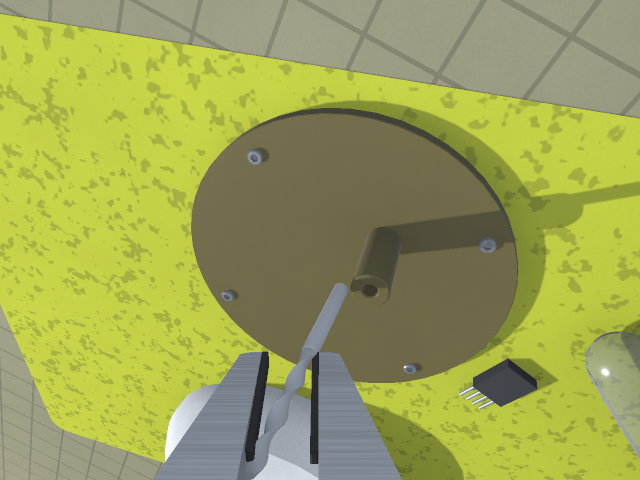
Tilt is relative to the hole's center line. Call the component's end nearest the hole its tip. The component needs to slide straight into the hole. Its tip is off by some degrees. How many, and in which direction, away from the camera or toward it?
3.3 degrees, away from the camera.
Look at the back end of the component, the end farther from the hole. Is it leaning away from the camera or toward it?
Toward it
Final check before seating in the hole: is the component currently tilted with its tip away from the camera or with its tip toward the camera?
It is tilted with its tip 3.3° away from the camera.
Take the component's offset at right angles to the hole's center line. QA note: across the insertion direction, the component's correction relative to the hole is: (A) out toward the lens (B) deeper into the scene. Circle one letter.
A
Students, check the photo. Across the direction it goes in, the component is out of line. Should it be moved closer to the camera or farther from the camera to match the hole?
Closer
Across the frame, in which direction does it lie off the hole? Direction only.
left
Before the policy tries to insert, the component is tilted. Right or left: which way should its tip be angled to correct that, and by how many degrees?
Left, 4.0 degrees
